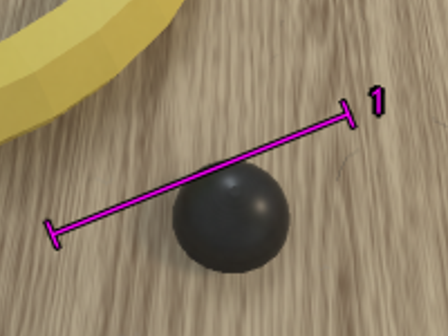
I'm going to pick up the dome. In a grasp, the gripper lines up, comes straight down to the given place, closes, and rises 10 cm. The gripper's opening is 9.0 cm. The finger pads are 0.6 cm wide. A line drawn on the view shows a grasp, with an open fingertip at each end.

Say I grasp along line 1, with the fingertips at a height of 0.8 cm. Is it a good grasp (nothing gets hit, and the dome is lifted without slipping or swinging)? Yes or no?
No
